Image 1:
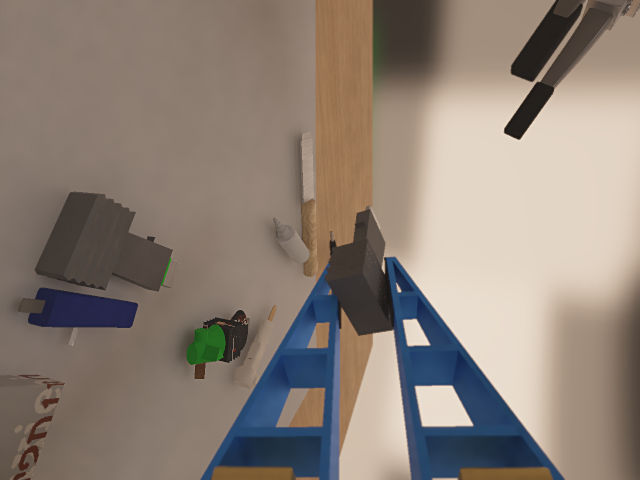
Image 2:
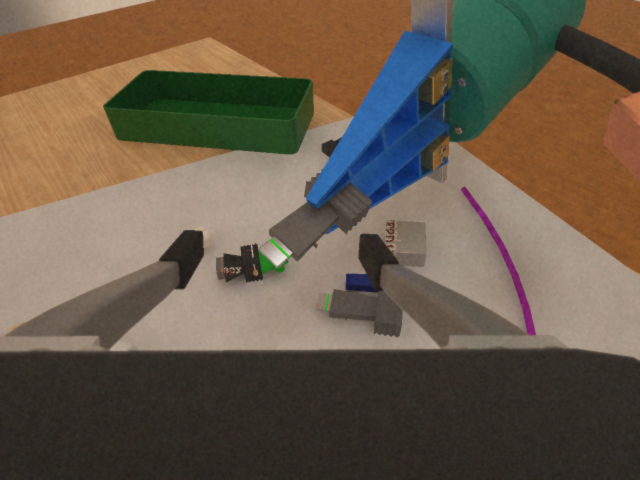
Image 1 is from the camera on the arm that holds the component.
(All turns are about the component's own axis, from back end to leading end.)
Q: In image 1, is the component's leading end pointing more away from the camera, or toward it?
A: Away
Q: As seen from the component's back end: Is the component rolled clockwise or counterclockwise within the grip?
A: Counterclockwise
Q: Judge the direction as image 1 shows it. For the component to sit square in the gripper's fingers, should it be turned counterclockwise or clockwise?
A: Clockwise
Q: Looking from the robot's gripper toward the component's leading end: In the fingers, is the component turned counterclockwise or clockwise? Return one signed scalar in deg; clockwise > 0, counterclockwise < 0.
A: -19
